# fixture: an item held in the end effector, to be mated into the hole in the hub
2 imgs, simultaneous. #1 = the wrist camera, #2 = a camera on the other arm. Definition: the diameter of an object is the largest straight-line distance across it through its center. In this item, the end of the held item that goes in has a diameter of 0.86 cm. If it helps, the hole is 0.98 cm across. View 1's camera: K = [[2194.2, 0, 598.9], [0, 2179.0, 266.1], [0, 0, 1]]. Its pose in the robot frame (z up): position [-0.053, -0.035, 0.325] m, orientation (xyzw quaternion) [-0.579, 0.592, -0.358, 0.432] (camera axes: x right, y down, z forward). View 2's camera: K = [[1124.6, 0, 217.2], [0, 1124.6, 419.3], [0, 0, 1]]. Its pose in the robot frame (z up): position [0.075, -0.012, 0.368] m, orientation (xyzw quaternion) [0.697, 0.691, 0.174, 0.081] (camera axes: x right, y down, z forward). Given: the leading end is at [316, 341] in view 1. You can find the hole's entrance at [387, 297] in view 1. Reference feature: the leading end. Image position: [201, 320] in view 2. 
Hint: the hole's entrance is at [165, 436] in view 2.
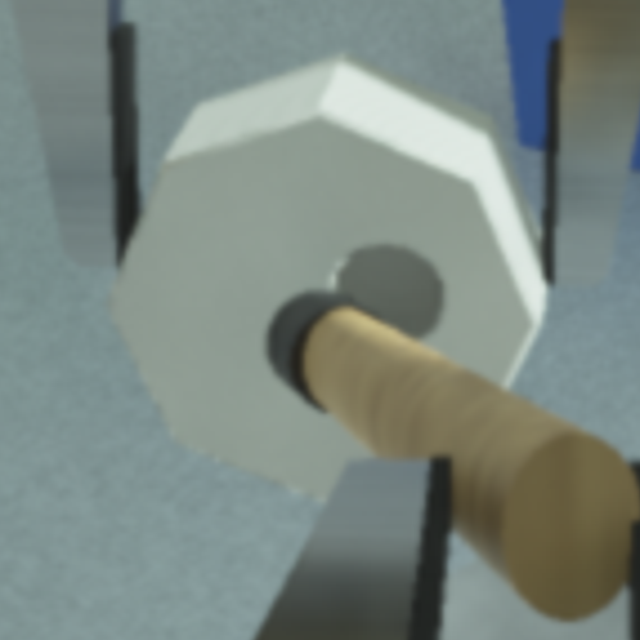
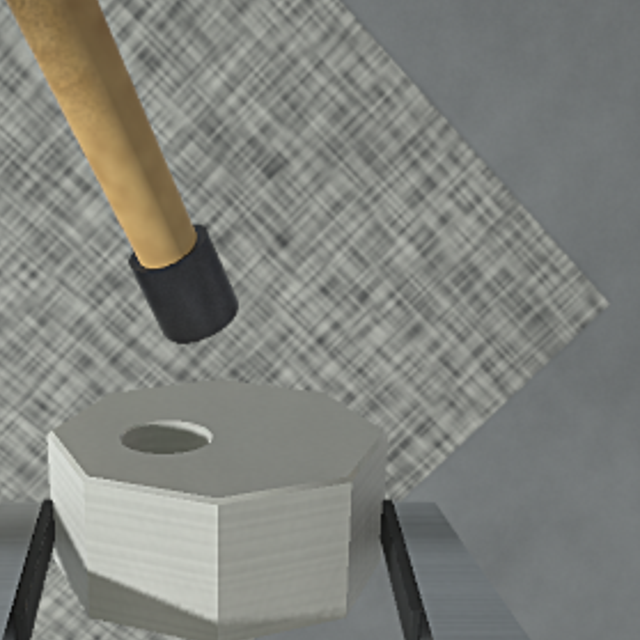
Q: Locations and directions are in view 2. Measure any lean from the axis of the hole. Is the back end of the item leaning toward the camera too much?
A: Yes
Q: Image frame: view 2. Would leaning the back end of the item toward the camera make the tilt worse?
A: Yes
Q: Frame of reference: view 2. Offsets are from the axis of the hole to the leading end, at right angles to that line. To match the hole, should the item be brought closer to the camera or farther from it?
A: Farther
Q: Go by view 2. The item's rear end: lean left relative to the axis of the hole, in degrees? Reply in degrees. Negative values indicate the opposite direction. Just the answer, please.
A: +22
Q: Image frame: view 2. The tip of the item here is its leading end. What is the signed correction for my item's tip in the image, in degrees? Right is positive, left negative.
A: -22°
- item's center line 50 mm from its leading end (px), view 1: [512, 483]
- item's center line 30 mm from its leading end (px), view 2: [76, 50]
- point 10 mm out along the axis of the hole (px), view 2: [164, 349]
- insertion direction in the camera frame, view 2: [0.00, 0.94, 0.34]
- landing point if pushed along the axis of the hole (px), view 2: [202, 443]
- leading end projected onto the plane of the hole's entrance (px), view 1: [340, 274]
